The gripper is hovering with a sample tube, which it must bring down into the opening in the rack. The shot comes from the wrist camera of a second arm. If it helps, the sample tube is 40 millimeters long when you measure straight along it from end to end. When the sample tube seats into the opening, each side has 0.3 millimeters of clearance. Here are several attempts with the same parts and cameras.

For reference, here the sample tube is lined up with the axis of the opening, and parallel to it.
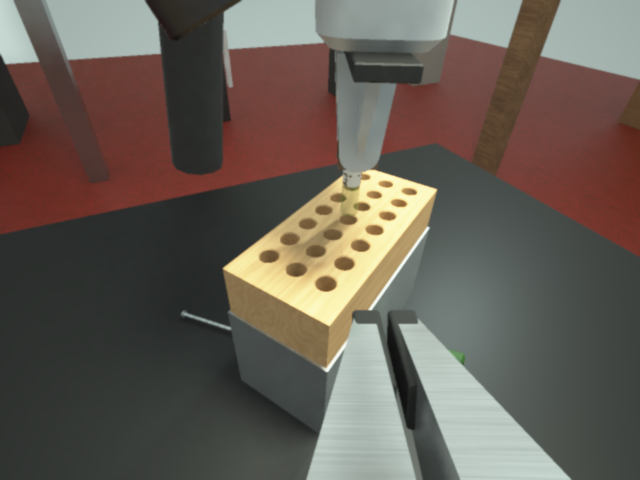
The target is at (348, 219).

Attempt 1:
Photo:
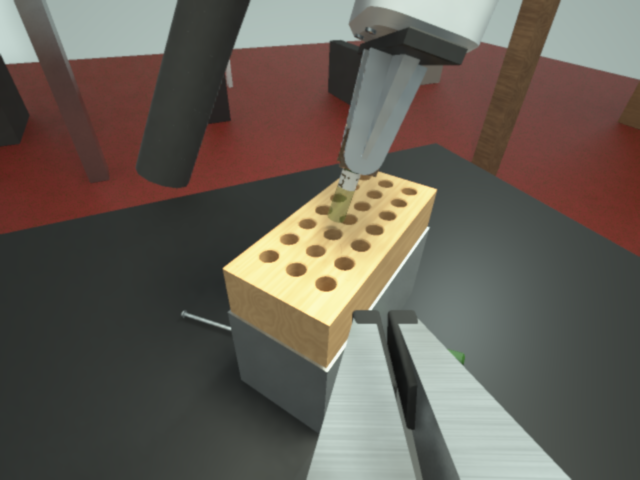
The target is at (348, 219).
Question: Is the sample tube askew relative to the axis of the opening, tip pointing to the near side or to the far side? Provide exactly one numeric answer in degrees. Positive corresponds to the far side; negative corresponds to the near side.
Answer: -14.6

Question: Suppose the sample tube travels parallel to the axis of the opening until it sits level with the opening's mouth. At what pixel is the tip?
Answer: (334, 226)

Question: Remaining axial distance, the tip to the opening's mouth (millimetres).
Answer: 5.3 mm

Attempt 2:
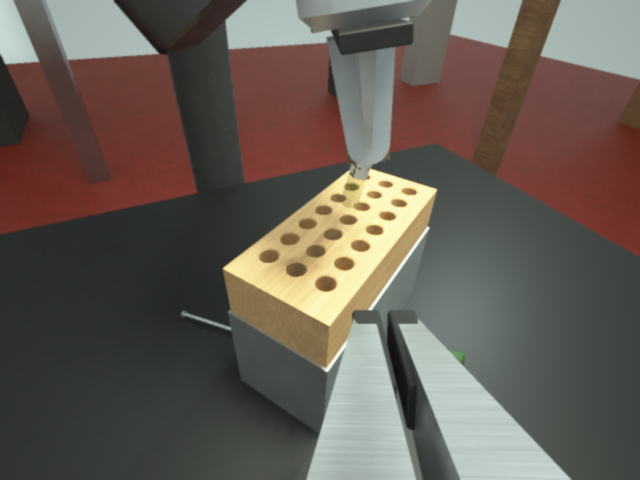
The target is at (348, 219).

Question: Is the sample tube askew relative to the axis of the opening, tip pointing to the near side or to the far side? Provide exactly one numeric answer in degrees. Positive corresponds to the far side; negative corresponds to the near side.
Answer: 3.2

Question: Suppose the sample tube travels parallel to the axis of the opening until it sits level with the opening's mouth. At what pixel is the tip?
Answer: (347, 221)

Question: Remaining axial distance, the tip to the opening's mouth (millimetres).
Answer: 13.0 mm

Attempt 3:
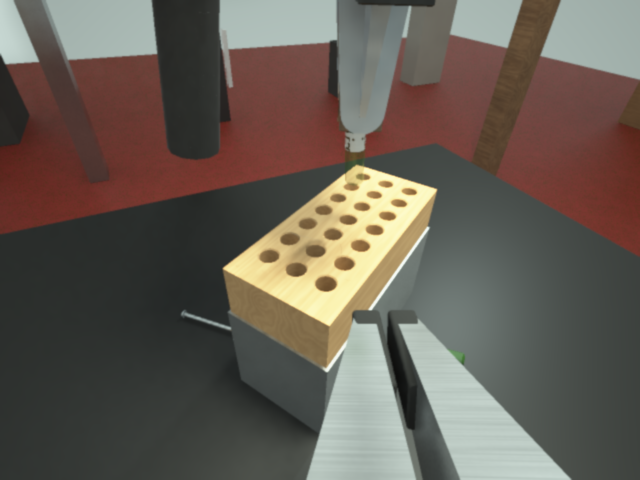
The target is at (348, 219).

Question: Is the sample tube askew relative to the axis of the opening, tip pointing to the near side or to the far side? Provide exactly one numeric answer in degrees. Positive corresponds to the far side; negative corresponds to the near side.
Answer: 1.0

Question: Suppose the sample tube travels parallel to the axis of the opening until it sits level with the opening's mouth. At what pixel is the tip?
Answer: (350, 220)

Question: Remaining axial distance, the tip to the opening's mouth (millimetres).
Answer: 26.7 mm

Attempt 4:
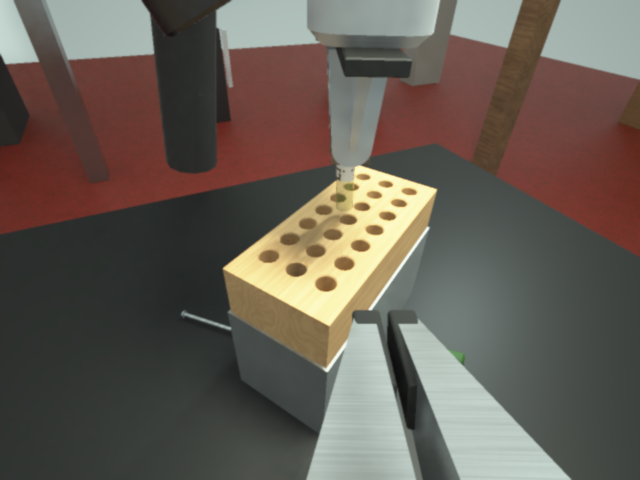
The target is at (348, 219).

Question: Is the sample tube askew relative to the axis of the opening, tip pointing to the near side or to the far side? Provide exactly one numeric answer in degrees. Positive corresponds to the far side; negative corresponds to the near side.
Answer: -1.5

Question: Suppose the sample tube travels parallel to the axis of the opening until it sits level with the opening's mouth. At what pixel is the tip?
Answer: (343, 215)

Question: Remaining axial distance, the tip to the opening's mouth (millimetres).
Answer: 5.5 mm

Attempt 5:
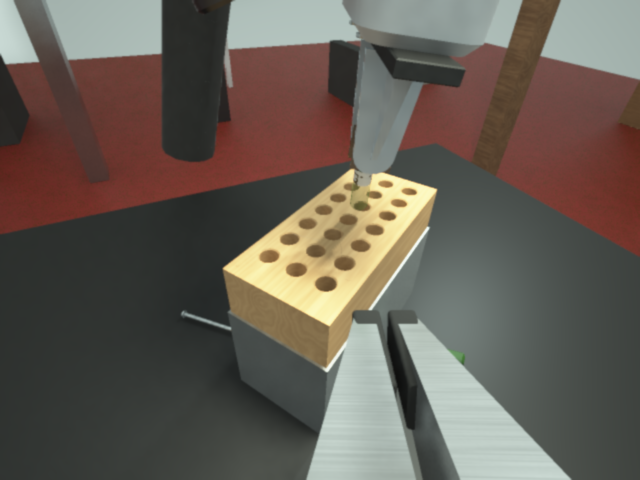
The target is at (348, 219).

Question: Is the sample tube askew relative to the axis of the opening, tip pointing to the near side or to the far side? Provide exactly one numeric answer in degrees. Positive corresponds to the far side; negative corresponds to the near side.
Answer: 13.5

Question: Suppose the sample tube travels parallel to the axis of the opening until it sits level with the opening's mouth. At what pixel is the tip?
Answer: (357, 215)

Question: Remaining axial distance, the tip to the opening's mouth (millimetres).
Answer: 7.7 mm

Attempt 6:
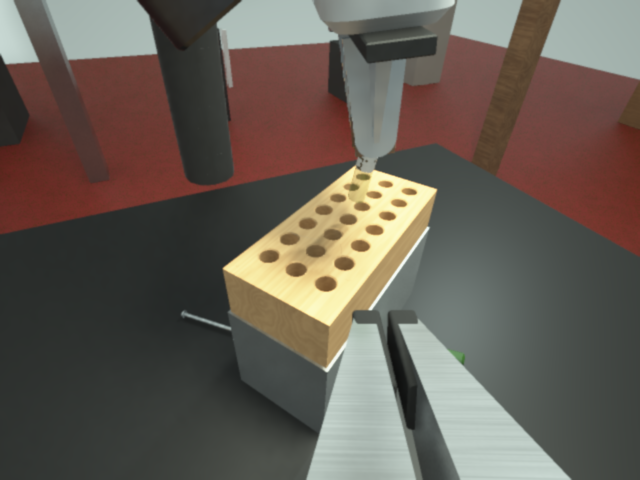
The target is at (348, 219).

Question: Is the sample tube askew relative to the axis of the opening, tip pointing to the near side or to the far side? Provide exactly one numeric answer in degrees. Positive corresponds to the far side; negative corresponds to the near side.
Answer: -2.0

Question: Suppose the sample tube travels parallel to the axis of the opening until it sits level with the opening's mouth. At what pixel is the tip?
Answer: (354, 217)

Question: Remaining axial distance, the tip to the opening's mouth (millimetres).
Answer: 13.3 mm

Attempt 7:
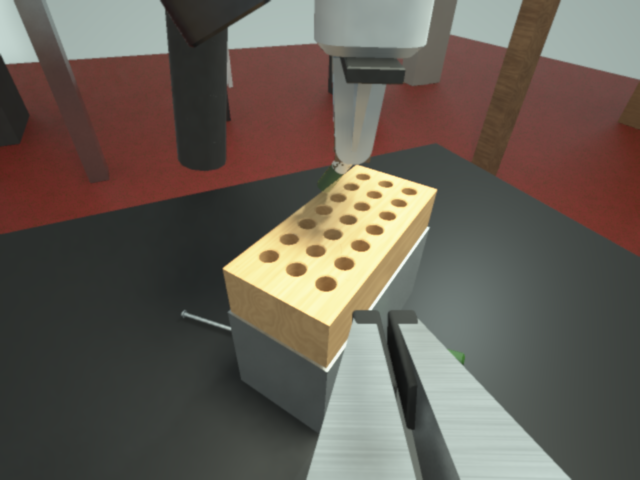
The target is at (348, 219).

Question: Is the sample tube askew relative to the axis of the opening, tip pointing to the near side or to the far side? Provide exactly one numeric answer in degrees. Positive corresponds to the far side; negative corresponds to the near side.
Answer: 13.9

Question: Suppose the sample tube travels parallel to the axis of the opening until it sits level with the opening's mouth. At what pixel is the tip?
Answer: (323, 192)

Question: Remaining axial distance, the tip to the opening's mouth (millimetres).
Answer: 4.3 mm
